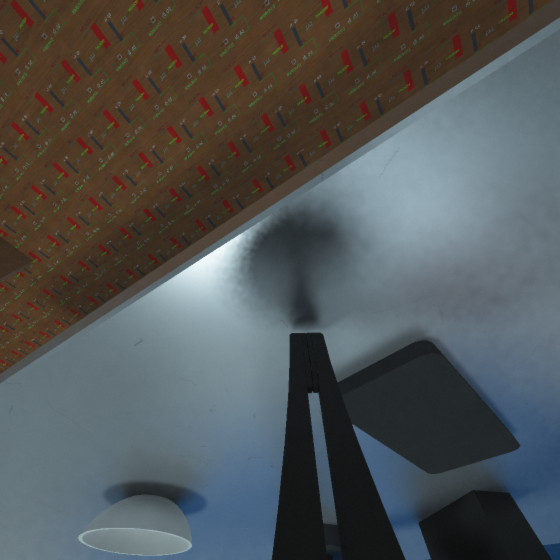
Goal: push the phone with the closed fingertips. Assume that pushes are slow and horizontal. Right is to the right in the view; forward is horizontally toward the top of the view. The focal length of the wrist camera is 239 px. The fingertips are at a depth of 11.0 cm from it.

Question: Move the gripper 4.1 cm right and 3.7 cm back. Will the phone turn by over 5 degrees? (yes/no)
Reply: no

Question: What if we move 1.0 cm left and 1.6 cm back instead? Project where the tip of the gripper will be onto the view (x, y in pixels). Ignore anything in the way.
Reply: (283, 358)

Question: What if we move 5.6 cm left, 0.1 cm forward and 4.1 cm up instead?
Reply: (140, 430)
